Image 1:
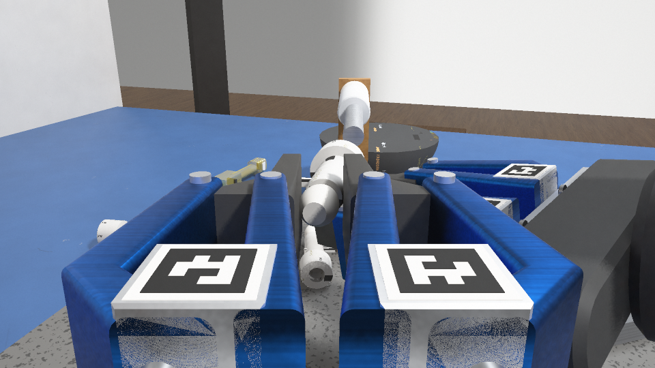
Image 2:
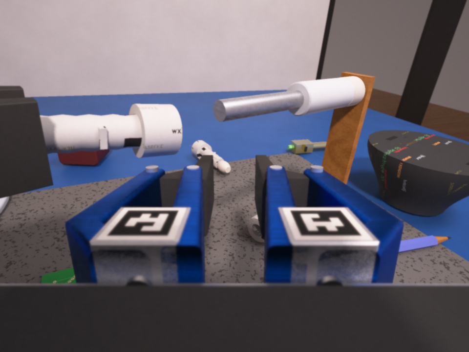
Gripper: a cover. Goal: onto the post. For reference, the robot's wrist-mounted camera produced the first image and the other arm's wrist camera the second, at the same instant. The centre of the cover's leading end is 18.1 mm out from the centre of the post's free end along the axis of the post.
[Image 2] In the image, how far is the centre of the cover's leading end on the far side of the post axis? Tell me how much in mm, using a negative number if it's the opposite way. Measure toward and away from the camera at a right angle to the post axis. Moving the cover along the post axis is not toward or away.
6.2
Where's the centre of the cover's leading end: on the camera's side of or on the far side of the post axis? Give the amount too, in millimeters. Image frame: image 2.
Far side, 6.2 mm
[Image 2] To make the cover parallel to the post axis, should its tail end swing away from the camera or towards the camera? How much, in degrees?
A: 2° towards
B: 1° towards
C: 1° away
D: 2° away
A
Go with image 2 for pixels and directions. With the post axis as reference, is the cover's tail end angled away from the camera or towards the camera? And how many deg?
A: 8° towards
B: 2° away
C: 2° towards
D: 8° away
B
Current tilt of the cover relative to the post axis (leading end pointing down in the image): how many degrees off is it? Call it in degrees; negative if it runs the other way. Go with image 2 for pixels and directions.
7
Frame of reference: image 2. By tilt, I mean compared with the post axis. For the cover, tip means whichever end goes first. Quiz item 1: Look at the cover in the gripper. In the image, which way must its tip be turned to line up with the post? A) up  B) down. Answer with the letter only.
A
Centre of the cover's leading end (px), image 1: (340, 164)
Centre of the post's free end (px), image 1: (353, 136)
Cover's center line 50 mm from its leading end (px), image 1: (320, 202)
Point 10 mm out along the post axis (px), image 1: (353, 143)
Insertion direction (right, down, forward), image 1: [0.06, -0.35, 0.94]
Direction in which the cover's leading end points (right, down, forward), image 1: [0.14, -0.25, 0.96]
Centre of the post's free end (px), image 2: (219, 111)
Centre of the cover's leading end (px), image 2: (172, 129)
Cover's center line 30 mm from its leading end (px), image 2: (81, 133)
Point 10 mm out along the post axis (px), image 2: (197, 114)
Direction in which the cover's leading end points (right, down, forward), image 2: [0.81, -0.13, 0.57]
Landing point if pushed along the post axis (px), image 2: (212, 122)
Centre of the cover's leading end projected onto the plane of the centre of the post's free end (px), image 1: (341, 150)
